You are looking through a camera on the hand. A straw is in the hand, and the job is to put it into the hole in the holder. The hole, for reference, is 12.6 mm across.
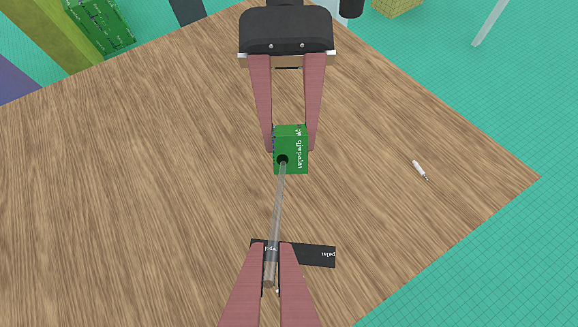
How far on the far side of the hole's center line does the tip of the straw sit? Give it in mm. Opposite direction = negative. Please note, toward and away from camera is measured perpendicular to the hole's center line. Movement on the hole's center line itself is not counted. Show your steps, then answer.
Leading end at [283, 163], hole at [282, 159]
Gap along the axis ≈ 2.8 mm
Pushed straight in, it lands at [283, 162]
Its miss has a component of 2.5 px away from the camera
Scale that way ≈ 0.9 px/mm
Offset = 2.5 / 0.9 = 2.8 mm
Answer: 2.8
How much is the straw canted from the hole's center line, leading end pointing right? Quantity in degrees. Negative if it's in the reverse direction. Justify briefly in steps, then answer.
Leading end at [283, 163]
50 mm back along its center line: [280, 187]
If it were straight, that would be at [283, 188]
The difference has a component of 3.3 px left
At about 1.2 px/mm, that's 3.3 / 1.2 = 2.8 mm
Its rear end leans asin(2.8 / 50) = 3° that way, so its leading end points right
Answer: 3
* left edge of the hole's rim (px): [276, 159]
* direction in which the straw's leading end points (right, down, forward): [0.04, -0.42, 0.91]
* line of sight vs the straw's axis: 24 deg
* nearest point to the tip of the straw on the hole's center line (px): [282, 161]
